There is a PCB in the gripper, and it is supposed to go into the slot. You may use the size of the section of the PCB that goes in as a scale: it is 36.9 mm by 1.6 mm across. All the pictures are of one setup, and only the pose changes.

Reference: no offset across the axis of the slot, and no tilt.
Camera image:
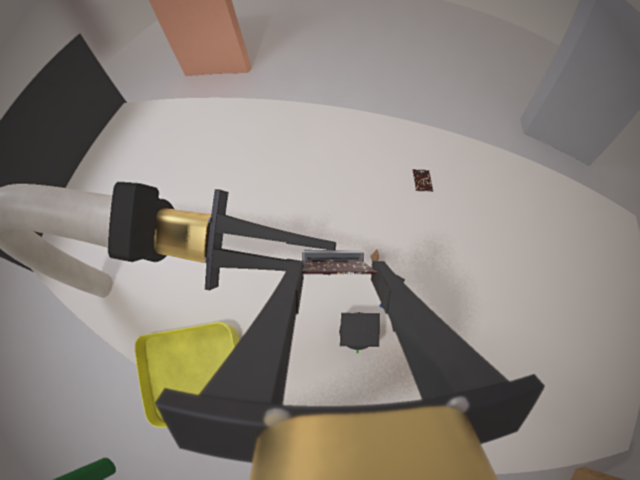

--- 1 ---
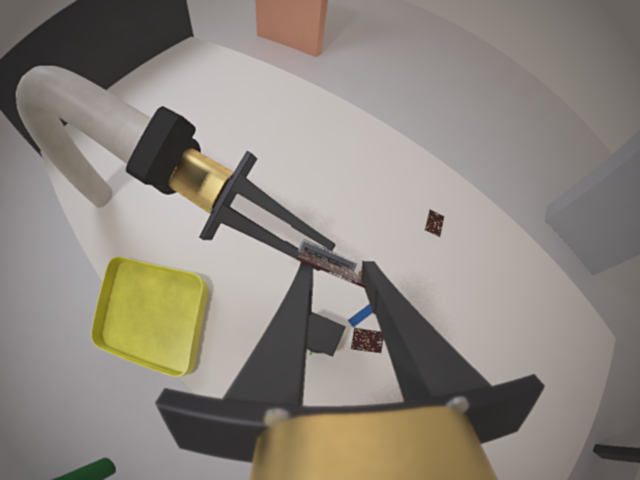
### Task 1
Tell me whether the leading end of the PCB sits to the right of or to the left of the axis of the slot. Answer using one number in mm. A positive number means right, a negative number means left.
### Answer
-0.1
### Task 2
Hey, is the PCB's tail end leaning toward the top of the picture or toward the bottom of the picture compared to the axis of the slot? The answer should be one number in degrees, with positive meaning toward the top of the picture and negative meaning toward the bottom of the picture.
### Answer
0
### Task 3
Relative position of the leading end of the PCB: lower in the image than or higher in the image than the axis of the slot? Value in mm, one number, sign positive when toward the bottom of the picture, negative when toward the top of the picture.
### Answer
0.2
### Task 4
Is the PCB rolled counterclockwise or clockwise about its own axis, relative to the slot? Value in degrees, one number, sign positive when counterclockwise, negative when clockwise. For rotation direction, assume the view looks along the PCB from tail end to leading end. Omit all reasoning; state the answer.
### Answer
0

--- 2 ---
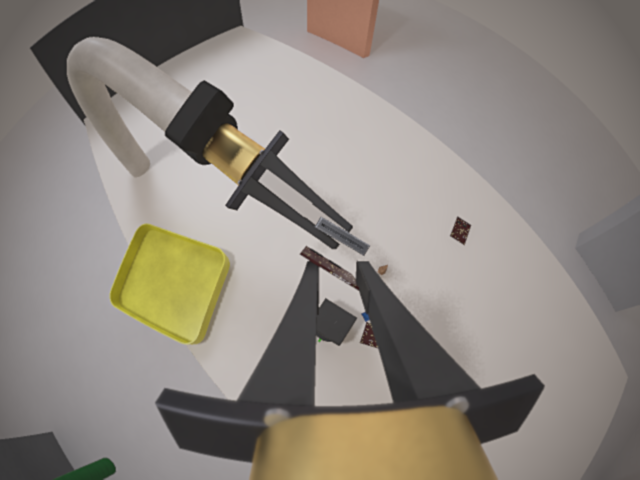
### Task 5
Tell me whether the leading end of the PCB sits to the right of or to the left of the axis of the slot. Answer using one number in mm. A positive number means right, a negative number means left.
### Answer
-8.4
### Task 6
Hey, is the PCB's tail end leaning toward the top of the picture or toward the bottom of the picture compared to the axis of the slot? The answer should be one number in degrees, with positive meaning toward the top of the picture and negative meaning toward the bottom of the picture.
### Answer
0
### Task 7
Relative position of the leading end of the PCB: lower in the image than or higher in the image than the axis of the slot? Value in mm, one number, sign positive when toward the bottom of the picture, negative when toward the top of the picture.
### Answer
16.2
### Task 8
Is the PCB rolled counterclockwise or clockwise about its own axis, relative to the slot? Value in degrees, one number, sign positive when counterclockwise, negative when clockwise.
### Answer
-2

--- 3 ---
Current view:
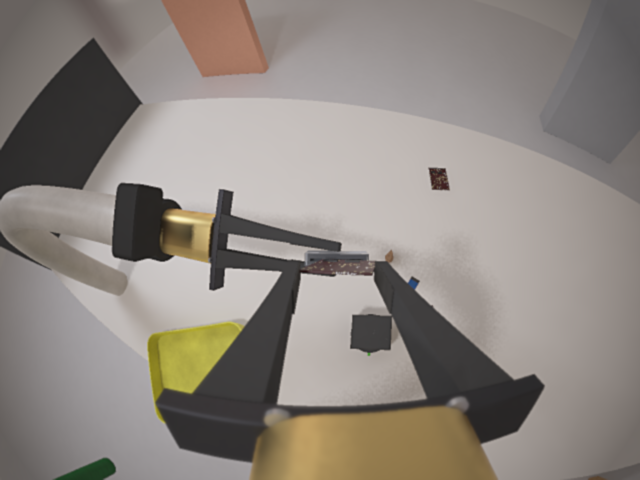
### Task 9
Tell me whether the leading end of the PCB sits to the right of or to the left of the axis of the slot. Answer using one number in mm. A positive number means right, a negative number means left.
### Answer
9.0
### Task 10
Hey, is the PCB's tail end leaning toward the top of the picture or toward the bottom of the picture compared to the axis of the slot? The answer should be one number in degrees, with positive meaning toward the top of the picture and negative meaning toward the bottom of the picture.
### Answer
0
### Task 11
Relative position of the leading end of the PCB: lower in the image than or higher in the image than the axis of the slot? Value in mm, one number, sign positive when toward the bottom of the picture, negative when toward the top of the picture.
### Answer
-0.1
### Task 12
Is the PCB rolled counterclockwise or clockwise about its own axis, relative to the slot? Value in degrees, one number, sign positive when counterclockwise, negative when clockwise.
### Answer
0

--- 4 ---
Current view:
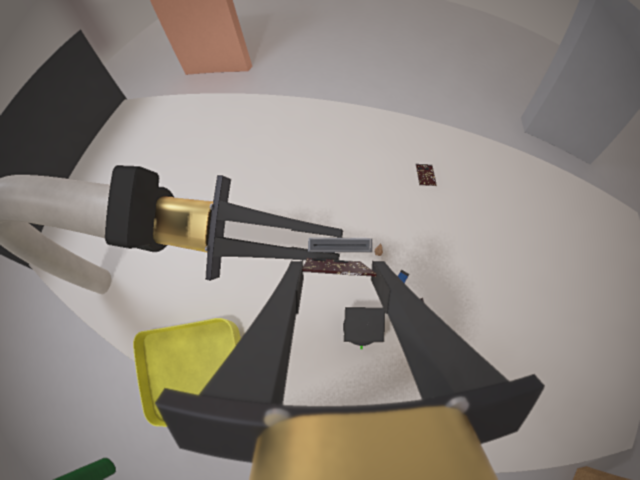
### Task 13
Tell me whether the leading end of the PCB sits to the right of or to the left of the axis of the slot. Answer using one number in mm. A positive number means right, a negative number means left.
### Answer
-4.7
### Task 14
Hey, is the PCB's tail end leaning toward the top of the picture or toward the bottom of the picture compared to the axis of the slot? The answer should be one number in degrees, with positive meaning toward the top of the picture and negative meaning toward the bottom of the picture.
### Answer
0
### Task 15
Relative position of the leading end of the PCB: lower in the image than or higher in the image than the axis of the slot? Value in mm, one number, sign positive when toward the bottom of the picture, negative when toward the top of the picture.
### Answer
10.2
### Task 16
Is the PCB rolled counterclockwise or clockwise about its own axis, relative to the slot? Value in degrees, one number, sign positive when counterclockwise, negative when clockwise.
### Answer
-4

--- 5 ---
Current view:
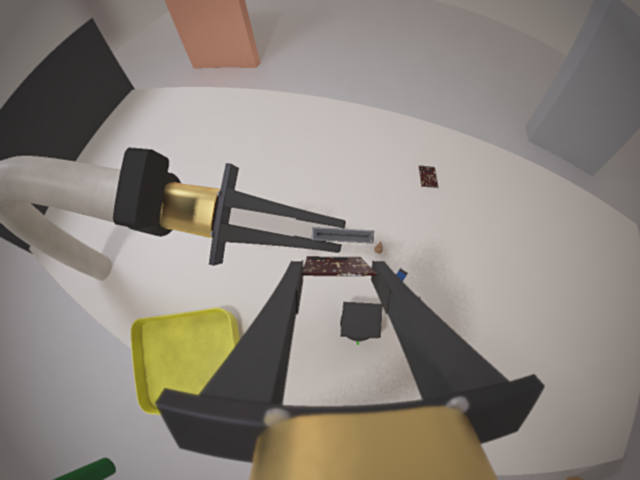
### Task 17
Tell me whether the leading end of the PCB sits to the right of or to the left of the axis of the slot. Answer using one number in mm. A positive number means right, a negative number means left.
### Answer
-7.3
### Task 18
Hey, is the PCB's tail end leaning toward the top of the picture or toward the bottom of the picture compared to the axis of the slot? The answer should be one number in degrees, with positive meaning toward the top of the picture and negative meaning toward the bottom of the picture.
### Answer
-3
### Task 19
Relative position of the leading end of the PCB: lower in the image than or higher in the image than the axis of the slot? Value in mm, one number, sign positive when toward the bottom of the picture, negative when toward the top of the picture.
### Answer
14.9
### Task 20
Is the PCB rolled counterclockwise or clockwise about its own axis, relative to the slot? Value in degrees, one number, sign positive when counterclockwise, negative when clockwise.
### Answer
3

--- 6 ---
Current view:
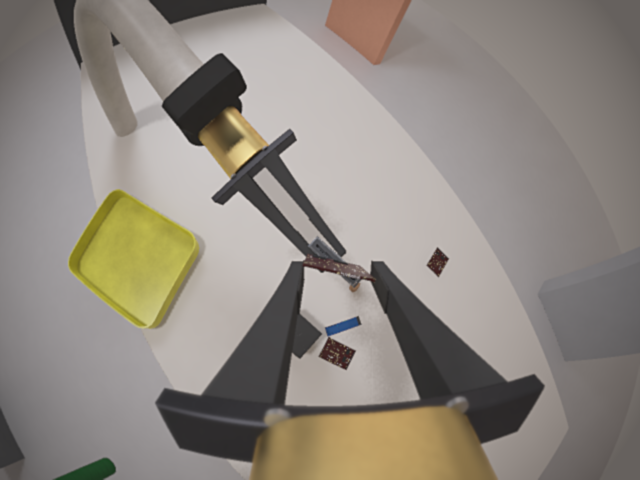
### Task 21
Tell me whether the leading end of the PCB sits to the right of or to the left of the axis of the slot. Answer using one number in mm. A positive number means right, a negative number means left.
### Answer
-1.7
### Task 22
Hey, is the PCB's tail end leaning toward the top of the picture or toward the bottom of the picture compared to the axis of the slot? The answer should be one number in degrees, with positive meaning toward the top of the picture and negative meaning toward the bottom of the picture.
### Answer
0
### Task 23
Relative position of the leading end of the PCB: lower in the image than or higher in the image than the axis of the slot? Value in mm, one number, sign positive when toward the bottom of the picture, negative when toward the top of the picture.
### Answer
-2.3
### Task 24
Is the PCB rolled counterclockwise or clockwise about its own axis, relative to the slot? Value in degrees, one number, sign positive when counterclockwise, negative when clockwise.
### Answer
29

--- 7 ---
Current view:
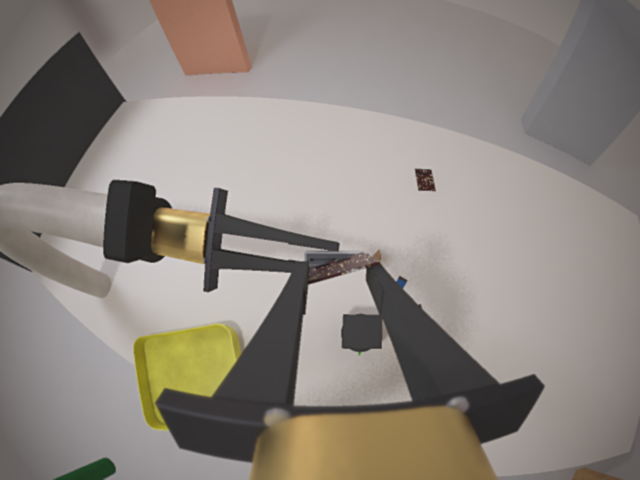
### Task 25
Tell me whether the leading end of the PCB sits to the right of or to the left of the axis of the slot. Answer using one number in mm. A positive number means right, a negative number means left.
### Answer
0.2
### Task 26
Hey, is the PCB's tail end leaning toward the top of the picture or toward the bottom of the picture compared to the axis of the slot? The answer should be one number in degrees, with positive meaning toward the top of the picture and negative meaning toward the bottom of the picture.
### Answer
0
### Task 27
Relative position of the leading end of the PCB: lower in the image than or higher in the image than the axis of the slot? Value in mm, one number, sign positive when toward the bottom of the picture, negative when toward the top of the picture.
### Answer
0.1
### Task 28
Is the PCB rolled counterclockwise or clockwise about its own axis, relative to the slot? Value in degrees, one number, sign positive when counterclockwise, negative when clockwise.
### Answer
17
